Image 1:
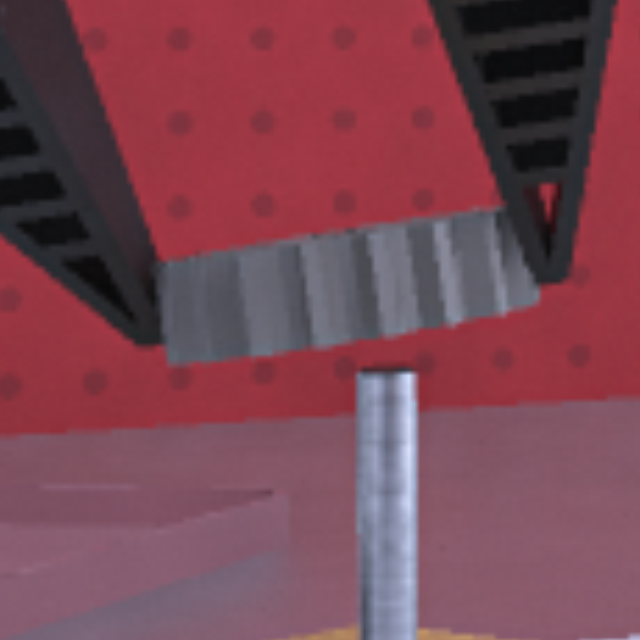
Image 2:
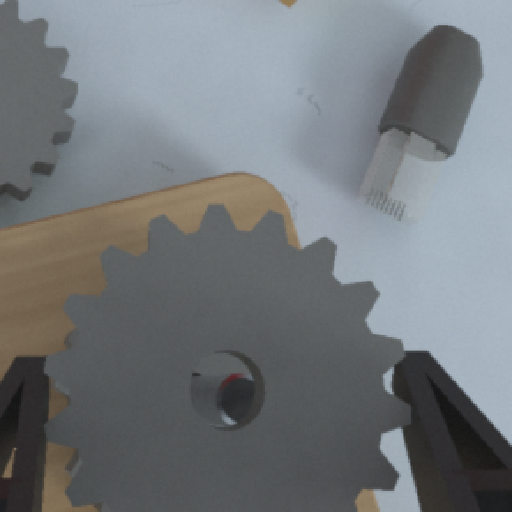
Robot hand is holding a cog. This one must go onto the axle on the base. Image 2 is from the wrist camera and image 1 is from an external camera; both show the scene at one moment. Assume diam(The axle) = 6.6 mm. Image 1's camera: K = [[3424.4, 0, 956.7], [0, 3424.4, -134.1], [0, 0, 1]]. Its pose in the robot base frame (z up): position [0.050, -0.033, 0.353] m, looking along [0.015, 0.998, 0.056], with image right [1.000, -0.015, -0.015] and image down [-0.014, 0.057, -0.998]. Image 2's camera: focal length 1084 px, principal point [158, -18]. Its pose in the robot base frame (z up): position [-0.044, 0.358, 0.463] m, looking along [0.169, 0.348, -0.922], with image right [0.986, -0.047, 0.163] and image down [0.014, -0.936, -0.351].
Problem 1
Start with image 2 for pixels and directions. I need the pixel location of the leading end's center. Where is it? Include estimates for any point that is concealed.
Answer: [220, 389]
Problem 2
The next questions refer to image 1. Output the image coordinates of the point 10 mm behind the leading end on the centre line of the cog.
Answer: [342, 244]
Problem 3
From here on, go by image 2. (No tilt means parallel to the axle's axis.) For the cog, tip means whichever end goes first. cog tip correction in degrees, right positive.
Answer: -8
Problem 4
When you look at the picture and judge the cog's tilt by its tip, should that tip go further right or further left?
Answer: The tip should go further left.
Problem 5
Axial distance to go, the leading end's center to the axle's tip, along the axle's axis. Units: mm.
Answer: 3.9 mm
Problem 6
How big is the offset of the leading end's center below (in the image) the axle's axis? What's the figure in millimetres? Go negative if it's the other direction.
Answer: -1.3
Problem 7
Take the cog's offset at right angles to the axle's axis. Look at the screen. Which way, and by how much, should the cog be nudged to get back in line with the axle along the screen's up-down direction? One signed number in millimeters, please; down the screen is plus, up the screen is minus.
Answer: +1.3 mm
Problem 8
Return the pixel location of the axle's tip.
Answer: [242, 400]
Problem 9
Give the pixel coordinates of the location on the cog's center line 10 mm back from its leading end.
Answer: [226, 389]
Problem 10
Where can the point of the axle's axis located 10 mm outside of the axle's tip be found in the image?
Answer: [262, 400]
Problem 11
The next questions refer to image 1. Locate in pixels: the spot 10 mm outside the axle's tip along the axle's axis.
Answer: [385, 278]
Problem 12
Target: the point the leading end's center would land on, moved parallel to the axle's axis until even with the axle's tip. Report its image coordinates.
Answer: [355, 366]
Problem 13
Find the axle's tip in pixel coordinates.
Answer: [386, 367]
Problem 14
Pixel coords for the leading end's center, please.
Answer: [355, 331]
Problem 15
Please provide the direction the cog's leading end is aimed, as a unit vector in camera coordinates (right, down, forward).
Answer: [0.15, 0.99, -0.05]
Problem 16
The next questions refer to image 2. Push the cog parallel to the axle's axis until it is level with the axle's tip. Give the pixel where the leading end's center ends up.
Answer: [213, 389]
